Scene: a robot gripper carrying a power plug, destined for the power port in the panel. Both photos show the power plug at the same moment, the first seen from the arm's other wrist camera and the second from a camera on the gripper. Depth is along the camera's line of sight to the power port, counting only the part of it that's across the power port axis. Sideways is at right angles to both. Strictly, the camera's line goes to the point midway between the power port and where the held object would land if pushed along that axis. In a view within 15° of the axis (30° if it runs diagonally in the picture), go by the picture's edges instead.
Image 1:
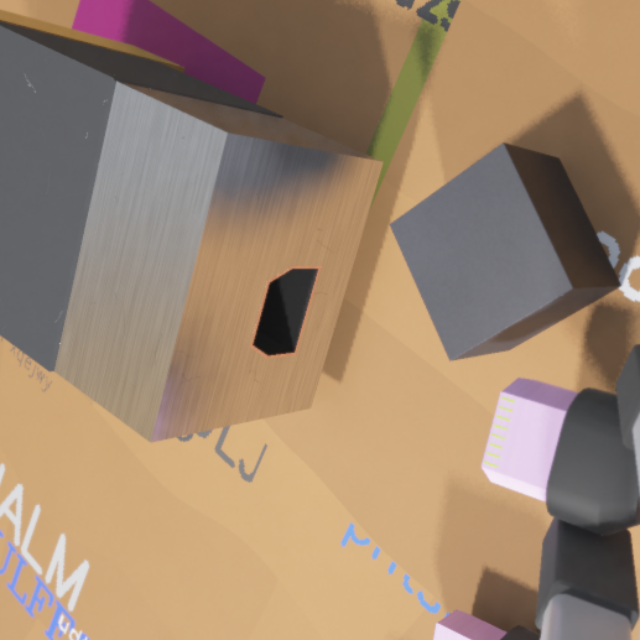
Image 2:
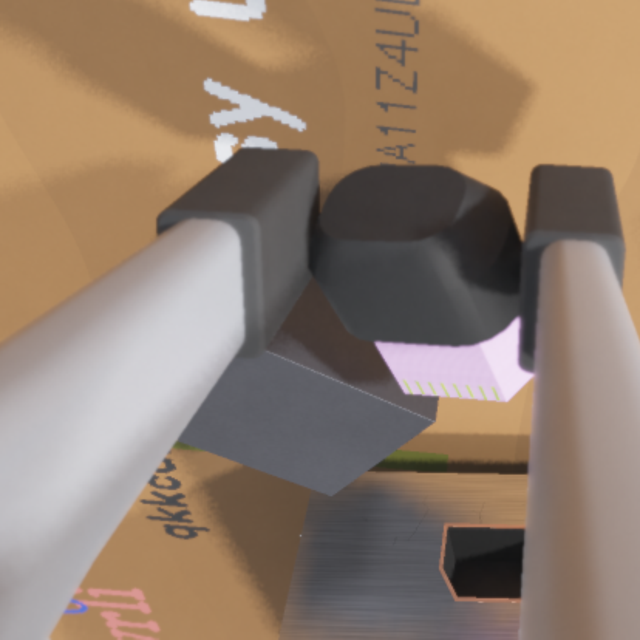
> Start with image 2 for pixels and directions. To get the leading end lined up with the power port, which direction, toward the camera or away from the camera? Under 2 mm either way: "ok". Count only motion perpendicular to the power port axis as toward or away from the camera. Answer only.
Toward
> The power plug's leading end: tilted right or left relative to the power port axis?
Right
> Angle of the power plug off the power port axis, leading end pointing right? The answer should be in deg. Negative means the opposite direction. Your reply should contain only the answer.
+11
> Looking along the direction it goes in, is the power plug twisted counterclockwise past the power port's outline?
No.
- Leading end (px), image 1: (507, 429)
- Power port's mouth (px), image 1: (284, 312)
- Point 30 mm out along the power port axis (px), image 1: (374, 364)
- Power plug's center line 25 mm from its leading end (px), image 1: (611, 463)
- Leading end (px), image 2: (468, 357)
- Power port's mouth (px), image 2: (501, 562)
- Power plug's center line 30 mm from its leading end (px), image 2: (403, 224)
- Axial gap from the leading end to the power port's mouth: 66 mm
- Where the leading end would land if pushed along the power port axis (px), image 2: (497, 549)
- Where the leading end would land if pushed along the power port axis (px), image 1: (293, 308)
